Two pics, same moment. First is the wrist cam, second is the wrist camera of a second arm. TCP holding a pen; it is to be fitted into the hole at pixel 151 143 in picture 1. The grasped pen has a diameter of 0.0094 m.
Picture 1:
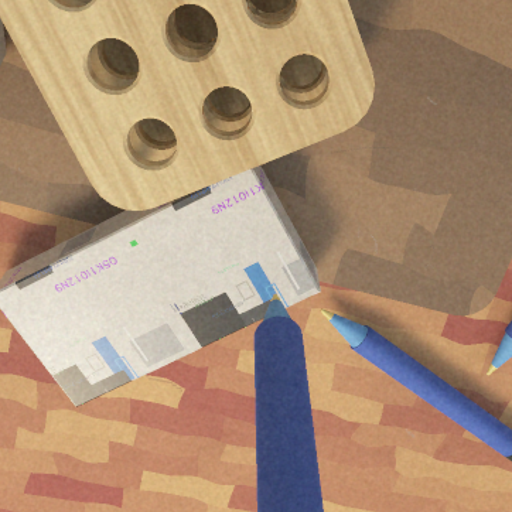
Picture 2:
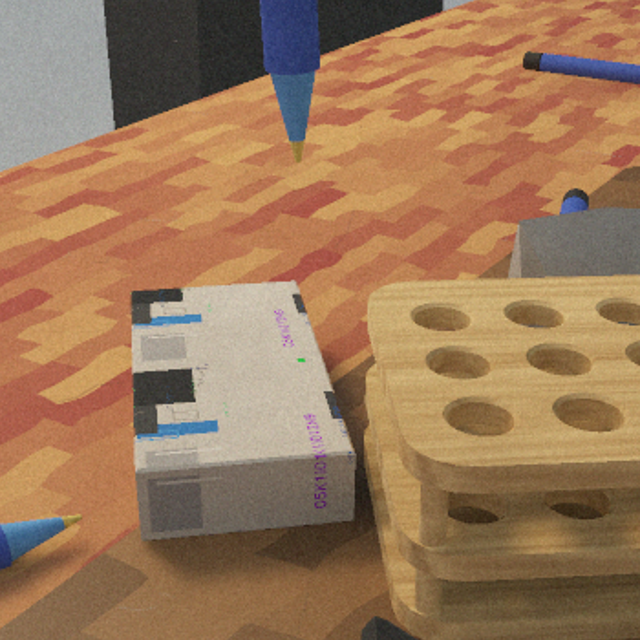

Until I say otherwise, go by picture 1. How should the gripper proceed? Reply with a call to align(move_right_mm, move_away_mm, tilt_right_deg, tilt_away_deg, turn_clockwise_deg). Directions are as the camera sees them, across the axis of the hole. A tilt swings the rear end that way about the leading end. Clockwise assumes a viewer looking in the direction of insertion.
align(-32.8, -15.9, -1, -3, 0)
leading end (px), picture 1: [275, 295]
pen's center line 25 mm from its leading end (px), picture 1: [280, 362]
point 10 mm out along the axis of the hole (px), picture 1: [146, 155]
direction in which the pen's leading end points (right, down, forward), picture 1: [-0.08, -0.47, 0.88]
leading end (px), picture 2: [298, 162]
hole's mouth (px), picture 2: [442, 316]
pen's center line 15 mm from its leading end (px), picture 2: [293, 76]
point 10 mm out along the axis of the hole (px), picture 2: [445, 272]
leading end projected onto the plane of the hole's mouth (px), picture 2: [299, 363]
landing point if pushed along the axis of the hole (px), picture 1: [272, 226]
